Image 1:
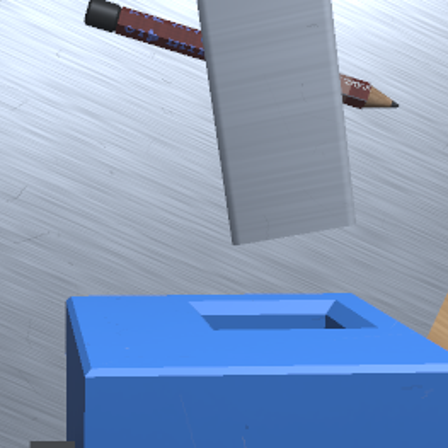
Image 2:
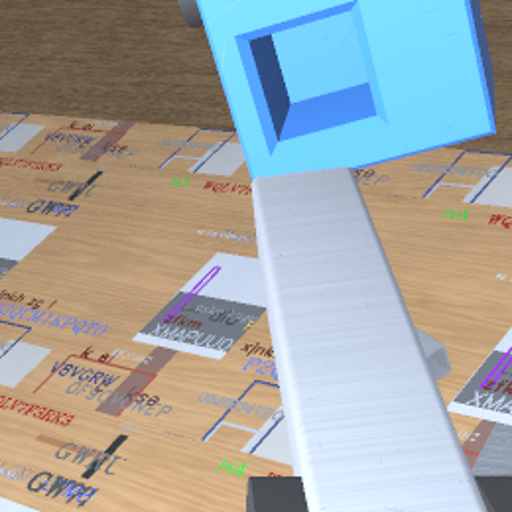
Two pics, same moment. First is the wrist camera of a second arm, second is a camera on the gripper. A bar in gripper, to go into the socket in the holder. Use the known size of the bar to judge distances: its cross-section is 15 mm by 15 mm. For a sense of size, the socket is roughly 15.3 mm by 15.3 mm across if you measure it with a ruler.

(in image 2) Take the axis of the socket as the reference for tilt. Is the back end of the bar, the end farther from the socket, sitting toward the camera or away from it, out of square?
Toward the camera
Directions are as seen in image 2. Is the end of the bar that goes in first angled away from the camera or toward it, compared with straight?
away
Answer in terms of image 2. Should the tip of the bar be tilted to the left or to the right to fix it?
The tip should be tilted to the right.
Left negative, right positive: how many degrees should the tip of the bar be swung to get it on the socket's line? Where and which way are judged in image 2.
9°
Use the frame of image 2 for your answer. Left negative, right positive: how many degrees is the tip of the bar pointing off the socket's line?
-9°
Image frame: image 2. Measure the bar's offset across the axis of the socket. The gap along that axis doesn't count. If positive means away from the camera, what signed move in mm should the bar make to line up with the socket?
-17.6 mm
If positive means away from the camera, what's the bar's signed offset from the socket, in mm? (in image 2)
+17.6 mm
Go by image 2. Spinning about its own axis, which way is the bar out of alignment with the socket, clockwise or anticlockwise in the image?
It's out clockwise.
